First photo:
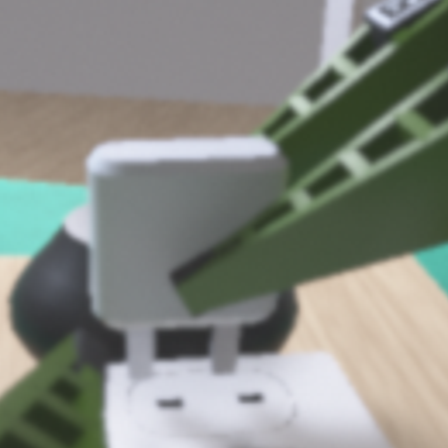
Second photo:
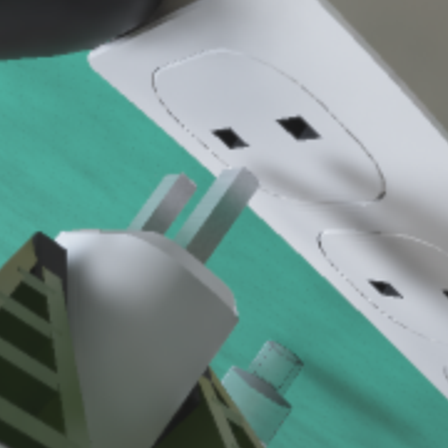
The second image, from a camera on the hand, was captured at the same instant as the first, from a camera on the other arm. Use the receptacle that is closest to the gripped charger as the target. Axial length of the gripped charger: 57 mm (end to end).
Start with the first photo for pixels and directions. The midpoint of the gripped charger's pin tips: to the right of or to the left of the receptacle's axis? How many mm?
8.0 mm left
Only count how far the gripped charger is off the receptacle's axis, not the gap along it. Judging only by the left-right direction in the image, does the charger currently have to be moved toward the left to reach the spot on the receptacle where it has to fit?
No
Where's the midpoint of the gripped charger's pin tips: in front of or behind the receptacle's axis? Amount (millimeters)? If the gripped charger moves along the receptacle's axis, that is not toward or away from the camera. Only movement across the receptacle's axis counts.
1.7 mm in front
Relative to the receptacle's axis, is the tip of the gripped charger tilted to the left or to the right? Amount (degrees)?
0.3° left
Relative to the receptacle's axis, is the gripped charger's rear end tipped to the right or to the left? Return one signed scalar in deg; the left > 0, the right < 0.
-0.3
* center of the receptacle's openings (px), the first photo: (210, 400)
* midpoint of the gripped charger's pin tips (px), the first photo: (181, 375)
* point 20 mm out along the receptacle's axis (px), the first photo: (213, 332)
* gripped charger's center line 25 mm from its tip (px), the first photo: (183, 284)
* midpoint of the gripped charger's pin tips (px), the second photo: (211, 176)
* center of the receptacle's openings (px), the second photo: (262, 133)
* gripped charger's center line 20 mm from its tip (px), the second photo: (142, 272)
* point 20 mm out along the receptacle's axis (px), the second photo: (192, 231)
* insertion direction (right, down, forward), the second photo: [0.58, -0.81, 0.05]
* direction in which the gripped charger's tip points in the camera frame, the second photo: [0.58, -0.81, 0.06]
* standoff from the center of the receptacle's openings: 8.4 mm
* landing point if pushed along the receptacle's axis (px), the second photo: (238, 138)
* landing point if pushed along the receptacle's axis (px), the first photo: (181, 403)
